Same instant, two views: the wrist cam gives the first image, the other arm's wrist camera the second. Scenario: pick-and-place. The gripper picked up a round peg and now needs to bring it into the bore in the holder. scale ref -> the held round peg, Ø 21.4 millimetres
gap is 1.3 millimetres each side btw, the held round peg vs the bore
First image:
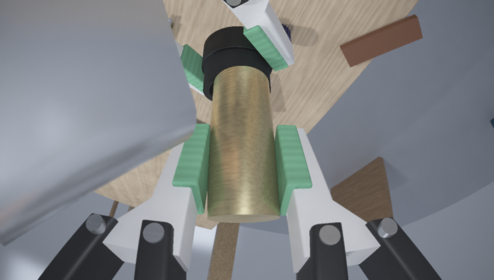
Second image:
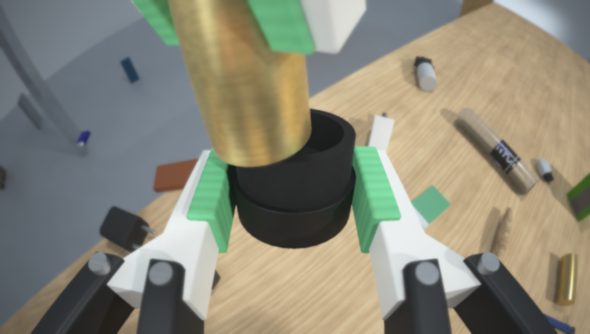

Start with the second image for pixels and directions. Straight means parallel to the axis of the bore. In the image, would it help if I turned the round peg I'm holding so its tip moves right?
No
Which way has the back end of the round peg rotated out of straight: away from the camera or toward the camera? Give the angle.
Toward the camera, 8°
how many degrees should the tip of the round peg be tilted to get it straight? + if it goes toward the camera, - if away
+8°
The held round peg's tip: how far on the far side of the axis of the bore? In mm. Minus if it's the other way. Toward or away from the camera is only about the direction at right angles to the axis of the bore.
-6
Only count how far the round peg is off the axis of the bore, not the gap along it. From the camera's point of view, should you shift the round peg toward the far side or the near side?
The far side
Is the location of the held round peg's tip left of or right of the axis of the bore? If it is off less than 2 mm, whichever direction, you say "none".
left
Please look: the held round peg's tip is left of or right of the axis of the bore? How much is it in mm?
left, 7 mm
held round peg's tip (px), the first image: (241,85)
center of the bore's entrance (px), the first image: (236,91)
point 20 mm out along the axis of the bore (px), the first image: (236,135)
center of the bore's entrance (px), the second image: (293,129)
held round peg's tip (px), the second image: (260,132)
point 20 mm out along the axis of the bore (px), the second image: (294,44)
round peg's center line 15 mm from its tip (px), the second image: (246,66)
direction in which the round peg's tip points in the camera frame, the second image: [0.10, 0.74, 0.66]
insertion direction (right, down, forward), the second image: [0.00, 0.83, 0.55]
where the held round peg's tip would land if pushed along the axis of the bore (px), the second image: (261,143)
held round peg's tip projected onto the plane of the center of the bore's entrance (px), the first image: (241,80)
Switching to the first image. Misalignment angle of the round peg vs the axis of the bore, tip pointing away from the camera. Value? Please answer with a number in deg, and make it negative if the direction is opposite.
10
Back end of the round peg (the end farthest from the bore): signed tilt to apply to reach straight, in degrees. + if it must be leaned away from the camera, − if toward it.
10°
